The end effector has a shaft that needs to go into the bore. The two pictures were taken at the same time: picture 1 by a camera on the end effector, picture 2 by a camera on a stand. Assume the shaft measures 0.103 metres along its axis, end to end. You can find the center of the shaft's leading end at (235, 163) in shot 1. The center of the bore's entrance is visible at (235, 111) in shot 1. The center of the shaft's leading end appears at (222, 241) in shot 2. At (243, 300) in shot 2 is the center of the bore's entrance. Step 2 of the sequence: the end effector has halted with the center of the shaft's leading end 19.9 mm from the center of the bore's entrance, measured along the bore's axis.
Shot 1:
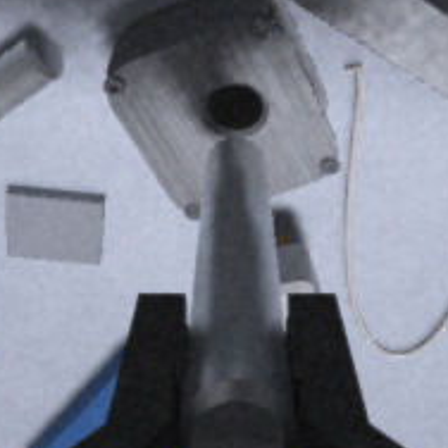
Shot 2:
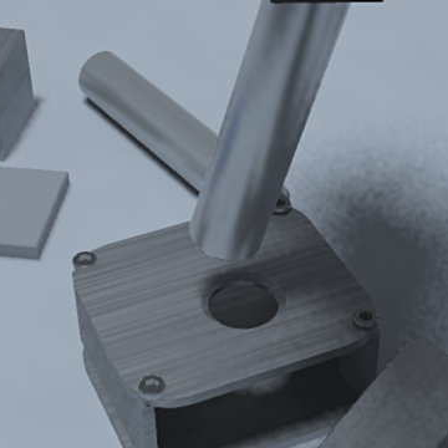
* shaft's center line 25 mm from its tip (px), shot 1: (235, 202)
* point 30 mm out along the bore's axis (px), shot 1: (235, 172)
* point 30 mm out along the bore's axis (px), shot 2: (242, 209)
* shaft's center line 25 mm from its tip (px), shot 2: (250, 162)
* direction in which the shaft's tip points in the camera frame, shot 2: [-0.24, 0.71, 0.66]
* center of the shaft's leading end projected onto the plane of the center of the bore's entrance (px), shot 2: (223, 300)
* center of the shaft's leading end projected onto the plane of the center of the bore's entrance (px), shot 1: (235, 123)
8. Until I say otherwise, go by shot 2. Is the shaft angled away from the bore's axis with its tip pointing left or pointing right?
left
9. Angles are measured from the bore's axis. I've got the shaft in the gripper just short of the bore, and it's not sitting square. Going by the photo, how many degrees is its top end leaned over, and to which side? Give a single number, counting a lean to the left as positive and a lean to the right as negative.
-15.8°
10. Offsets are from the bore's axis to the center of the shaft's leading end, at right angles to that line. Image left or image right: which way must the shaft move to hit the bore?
Image right
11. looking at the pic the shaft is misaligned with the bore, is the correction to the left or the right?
to the right
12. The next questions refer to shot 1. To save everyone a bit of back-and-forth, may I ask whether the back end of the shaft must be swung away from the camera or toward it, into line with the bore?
Away
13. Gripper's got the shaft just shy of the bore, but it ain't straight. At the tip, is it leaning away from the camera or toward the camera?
Away
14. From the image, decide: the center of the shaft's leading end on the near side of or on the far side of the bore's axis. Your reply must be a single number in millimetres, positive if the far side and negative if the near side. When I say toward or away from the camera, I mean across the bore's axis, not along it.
+5
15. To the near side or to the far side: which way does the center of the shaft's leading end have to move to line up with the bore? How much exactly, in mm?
near side, 5 mm
